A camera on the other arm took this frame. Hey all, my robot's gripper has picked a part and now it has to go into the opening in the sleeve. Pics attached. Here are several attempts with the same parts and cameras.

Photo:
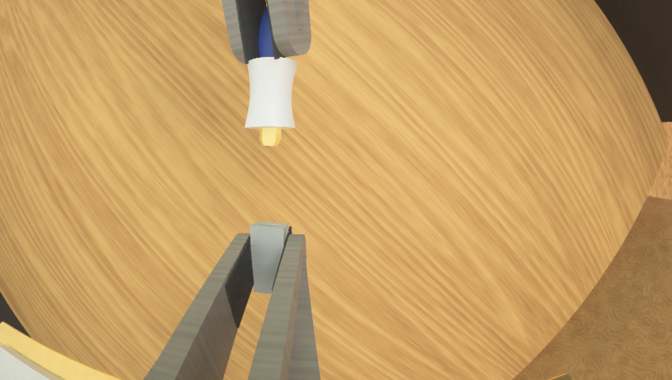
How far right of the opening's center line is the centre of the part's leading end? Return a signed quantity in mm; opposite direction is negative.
0
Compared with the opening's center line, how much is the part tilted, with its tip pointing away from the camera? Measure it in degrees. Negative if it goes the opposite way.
0
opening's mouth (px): (269, 224)

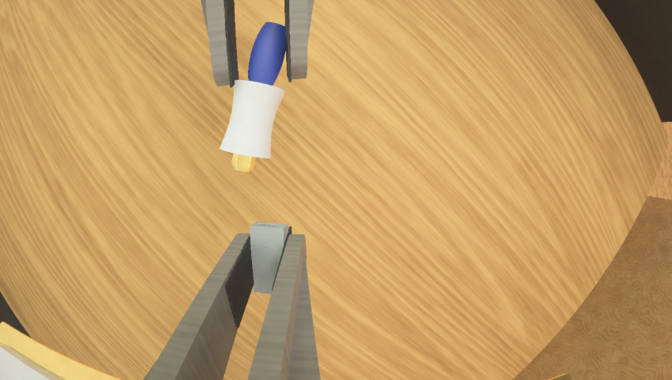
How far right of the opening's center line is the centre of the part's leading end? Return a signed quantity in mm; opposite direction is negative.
-8
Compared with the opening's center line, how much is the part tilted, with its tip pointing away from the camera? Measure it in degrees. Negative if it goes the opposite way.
+4
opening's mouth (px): (269, 224)

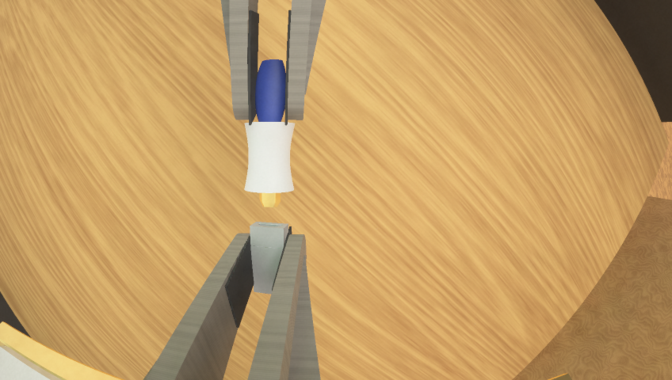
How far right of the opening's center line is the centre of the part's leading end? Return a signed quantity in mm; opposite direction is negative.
0
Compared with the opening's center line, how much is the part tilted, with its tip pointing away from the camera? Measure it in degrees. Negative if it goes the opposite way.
0
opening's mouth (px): (269, 224)

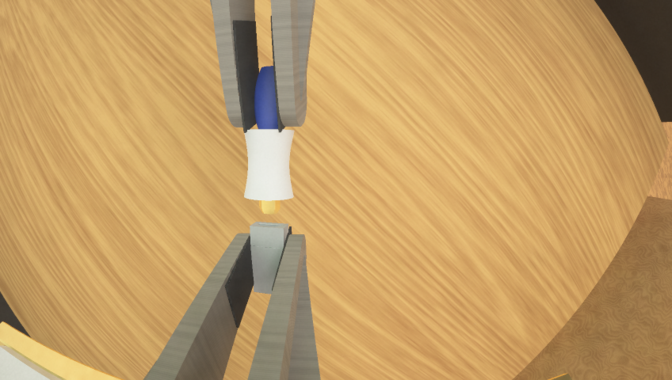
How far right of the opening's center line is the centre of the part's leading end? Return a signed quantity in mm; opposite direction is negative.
0
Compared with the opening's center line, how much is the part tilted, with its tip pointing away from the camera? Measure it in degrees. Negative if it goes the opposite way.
0
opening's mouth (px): (269, 224)

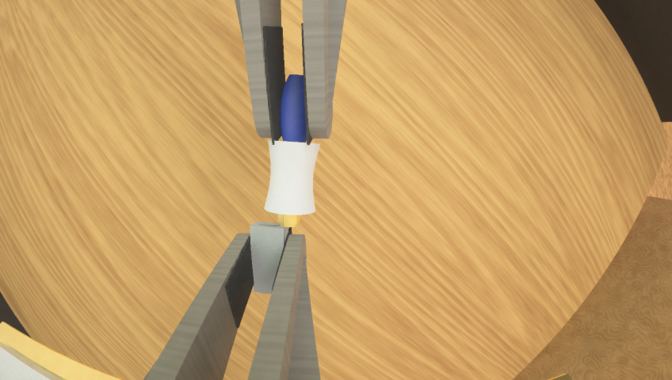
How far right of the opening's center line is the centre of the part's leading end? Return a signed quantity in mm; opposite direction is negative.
+6
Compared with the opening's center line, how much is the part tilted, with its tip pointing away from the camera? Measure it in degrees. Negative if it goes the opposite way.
+1
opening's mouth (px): (269, 224)

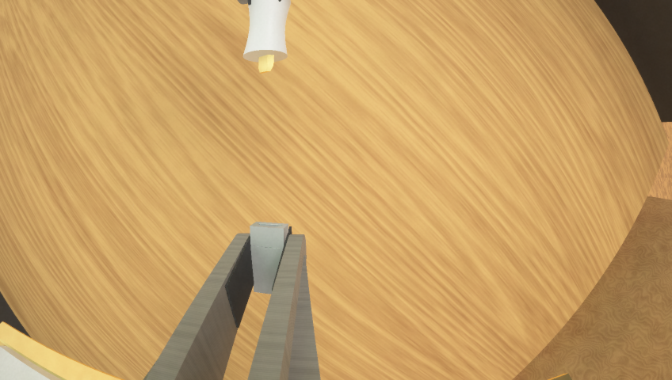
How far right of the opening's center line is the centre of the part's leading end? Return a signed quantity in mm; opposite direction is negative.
-2
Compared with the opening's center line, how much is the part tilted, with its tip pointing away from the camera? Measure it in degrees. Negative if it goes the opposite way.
0
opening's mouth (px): (269, 224)

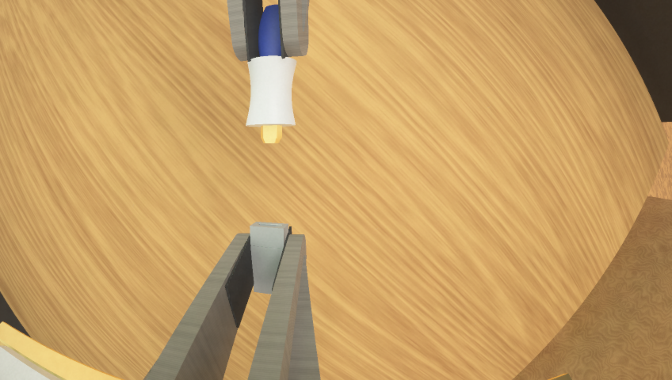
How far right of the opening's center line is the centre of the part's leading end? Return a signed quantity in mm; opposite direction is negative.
+1
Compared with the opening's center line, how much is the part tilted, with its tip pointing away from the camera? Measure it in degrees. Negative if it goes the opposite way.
0
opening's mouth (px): (269, 224)

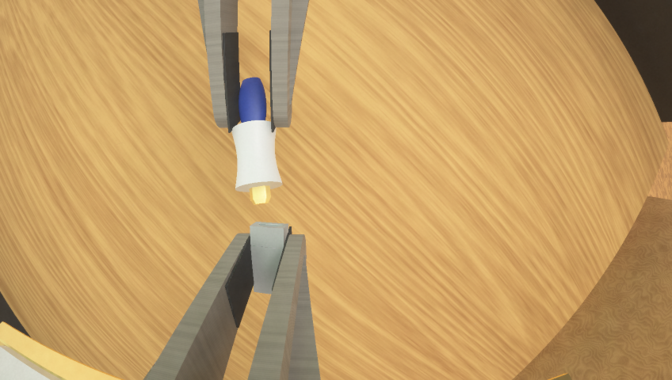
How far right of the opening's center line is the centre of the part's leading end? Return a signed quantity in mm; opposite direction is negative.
-3
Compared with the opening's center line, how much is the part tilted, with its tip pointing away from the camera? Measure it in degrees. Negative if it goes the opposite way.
-20
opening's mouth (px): (269, 224)
